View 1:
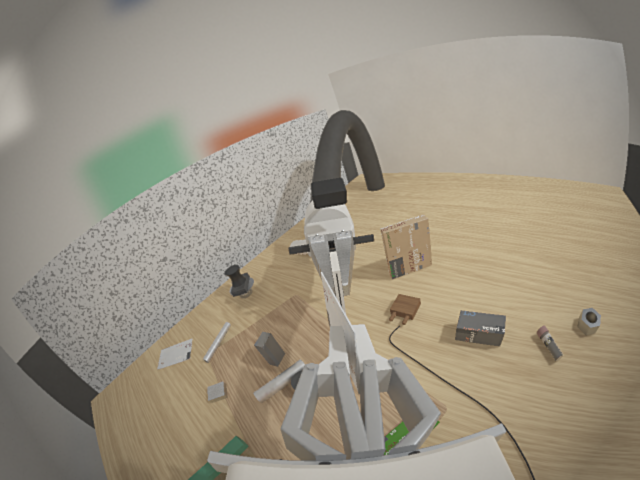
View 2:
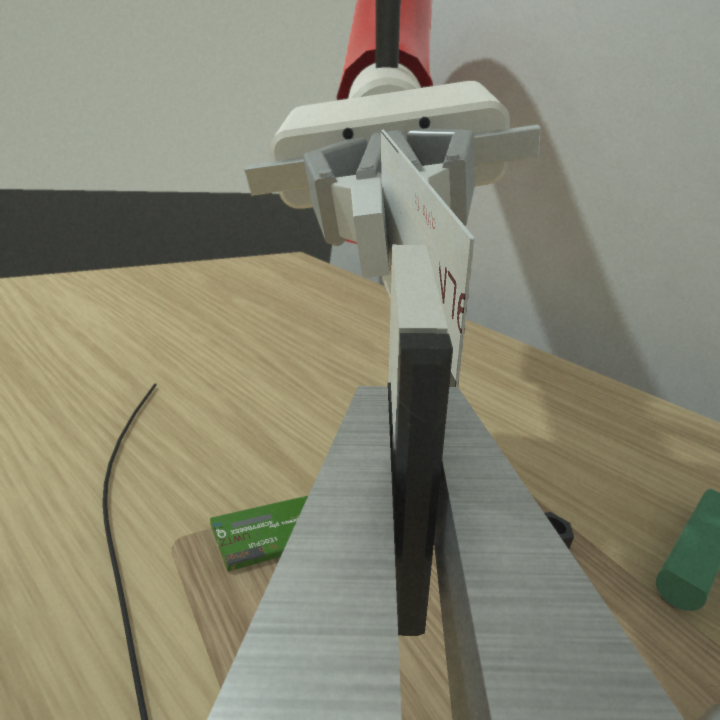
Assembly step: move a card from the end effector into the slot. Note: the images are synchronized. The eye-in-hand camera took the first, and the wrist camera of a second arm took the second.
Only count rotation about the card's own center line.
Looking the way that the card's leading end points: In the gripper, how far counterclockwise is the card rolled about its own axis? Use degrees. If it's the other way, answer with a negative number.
+6.3

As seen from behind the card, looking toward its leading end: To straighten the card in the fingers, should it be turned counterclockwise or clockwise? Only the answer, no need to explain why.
Clockwise

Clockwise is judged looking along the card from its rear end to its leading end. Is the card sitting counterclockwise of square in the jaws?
Yes
